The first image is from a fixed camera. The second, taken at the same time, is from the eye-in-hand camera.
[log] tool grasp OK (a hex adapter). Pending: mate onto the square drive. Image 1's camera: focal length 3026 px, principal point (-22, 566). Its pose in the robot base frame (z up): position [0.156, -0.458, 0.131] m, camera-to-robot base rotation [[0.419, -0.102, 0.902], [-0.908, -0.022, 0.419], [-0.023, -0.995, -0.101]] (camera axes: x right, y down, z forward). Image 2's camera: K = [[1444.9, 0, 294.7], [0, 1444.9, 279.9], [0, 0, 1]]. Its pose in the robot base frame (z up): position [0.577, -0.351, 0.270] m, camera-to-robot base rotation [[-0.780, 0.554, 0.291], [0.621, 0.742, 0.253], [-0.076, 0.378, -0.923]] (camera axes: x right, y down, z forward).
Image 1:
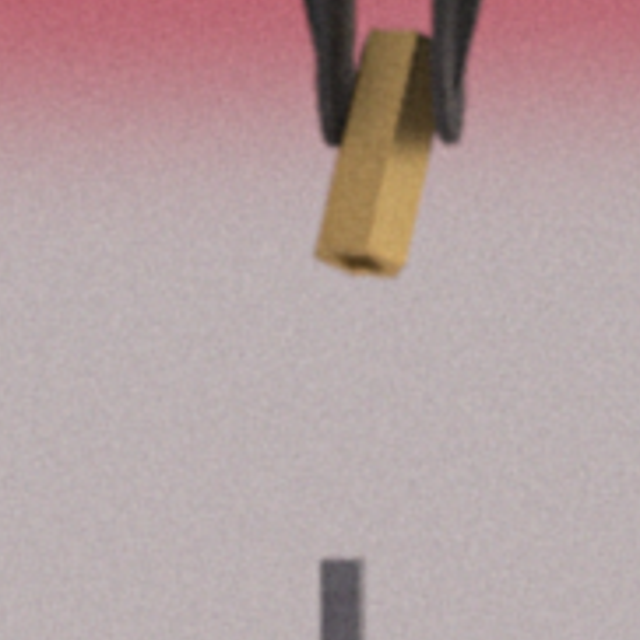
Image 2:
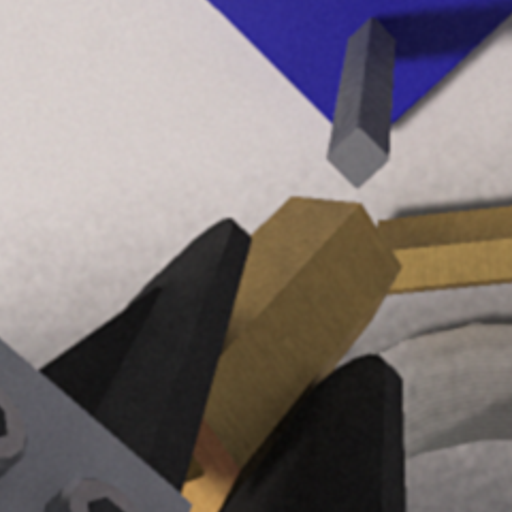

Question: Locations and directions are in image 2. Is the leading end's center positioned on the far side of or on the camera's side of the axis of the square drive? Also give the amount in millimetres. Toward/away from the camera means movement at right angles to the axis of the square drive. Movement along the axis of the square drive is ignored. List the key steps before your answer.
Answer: Image 2: leading end at (333, 257), square drive at (357, 158)
Image 1: leading end at (358, 262), square drive at (342, 557)
Let g be the gap along the axis, d the offset away from image 2's camera, and s the offset to the right in image 2
s ≈ -1.4 mm
In image 2 it looks 10.5 mm out along the axis: 0.3 g + 0.95 d + 0.01 s = 10.5
In image 1 it looks 46.7 mm out along the axis: 0.99 g + 0.09 d - 0.05 s = 46.7
Solving: g = 47.5 mm, d = -3.9 mm
Answer: camera's side, 3.9 mm
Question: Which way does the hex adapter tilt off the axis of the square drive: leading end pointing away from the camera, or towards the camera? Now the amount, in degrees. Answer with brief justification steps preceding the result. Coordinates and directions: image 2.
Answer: Leading end at (333, 257)
20 mm back along its center line: (247, 353)
If it were straight, that would be at (322, 336)
The difference has a component of 33.7 px away from the camera
At about 9.75 px/mm, that's 33.7 / 9.75 = 3.5 mm
Its rear end leans asin(3.5 / 20) = 10° that way, so its leading end points towards the camera
Answer: towards, 10 degrees
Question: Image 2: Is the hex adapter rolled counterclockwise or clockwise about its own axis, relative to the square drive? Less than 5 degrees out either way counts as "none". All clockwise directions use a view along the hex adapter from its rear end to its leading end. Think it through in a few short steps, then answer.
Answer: Across its leading end, its midline runs from (294, 198) to (371, 314)
Matched to the square drive, that would run from (286, 204) to (380, 309)
So it's rolled about 10° clockwise
Answer: clockwise
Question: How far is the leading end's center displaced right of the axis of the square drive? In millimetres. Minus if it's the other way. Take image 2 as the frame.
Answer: -1.4
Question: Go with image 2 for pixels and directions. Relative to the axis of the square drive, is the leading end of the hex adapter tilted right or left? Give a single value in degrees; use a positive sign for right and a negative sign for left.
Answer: 20
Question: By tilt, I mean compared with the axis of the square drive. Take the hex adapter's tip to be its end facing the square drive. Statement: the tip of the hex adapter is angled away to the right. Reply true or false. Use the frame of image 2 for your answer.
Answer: true
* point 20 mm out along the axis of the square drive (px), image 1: (341, 433)
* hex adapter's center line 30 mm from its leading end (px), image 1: (398, 87)
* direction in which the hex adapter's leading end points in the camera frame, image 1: [-0.24, 0.95, -0.18]
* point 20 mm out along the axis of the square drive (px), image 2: (352, 207)
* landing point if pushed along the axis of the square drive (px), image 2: (351, 129)
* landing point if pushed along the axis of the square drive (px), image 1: (361, 558)
